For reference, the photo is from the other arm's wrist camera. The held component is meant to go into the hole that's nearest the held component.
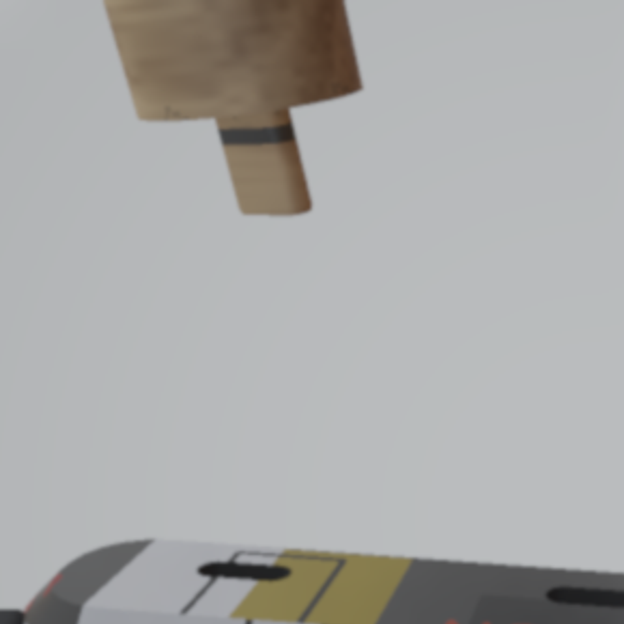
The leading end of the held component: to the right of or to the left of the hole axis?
right
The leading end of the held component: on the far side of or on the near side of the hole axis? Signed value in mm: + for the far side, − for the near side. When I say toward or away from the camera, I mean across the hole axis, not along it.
-2.2
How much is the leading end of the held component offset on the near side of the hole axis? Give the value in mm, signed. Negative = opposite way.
2.2
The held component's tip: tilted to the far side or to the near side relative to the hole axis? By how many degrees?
1.5 deg to the far side
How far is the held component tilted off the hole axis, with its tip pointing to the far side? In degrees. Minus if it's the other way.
1.5
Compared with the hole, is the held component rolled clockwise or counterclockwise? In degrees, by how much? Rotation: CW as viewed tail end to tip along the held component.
29.5 deg clockwise
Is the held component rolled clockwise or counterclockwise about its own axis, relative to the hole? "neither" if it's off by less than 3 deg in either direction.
clockwise
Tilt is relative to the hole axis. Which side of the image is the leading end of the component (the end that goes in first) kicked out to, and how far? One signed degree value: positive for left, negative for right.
-10.6°
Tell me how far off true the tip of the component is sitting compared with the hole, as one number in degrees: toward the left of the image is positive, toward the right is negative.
-10.6°
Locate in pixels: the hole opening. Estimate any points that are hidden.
(244, 571)
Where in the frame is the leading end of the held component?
(276, 211)
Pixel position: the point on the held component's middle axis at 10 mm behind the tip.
(239, 65)
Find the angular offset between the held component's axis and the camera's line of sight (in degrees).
79.8
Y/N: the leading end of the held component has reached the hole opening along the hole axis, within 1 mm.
no
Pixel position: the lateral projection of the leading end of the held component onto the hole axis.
(213, 207)
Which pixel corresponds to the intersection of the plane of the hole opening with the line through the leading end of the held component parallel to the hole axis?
(300, 577)
